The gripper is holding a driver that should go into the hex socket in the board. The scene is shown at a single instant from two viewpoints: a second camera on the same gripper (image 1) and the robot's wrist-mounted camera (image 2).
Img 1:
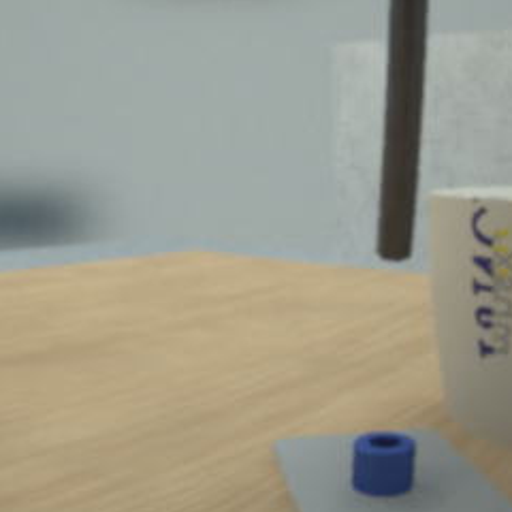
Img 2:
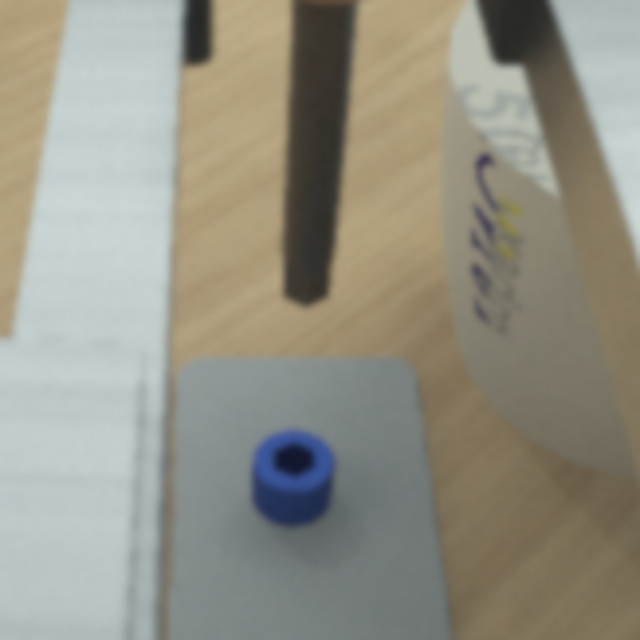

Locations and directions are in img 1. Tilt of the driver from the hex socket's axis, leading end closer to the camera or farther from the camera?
Farther
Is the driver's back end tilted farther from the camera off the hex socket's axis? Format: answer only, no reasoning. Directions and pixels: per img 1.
No
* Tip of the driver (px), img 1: [393, 256]
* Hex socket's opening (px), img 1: [384, 442]
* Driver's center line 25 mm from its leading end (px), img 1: [402, 136]
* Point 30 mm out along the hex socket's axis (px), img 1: [391, 306]
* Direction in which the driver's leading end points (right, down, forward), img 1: [-0.01, 0.98, 0.20]
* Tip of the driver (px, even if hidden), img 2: [305, 288]
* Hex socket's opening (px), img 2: [294, 459]
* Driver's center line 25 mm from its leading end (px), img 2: [312, 188]
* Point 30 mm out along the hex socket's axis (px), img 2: [302, 337]
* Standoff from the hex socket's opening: 40.4 mm
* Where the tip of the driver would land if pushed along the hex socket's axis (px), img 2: [294, 459]
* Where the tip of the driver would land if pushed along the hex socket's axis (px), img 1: [385, 442]
